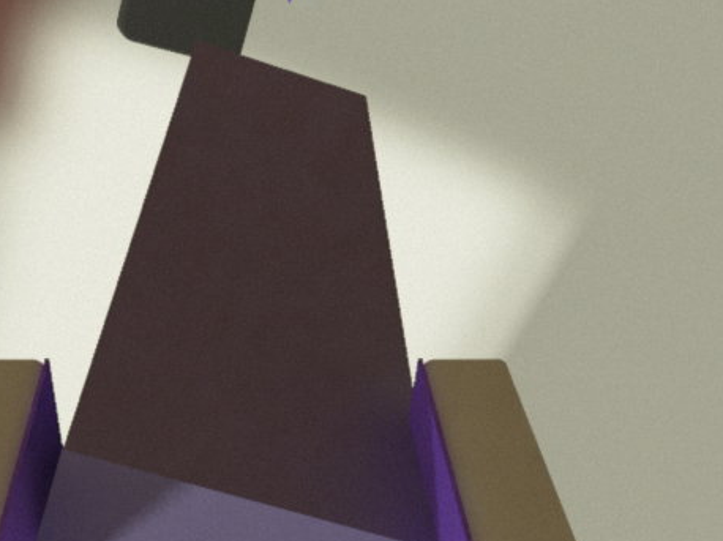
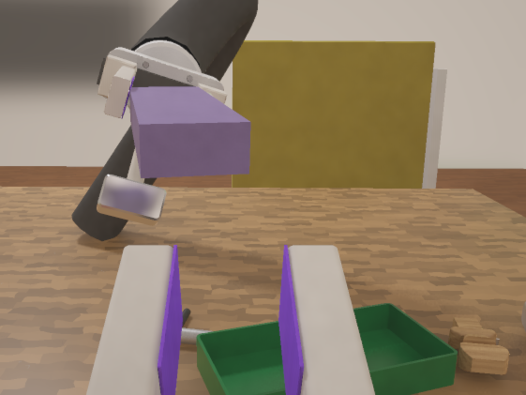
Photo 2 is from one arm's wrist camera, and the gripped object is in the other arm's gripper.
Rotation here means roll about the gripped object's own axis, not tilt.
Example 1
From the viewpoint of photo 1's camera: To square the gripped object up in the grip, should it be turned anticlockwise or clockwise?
anticlockwise
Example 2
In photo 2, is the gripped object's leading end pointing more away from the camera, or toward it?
toward
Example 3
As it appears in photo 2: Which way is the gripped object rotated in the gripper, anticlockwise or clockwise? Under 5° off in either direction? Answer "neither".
anticlockwise
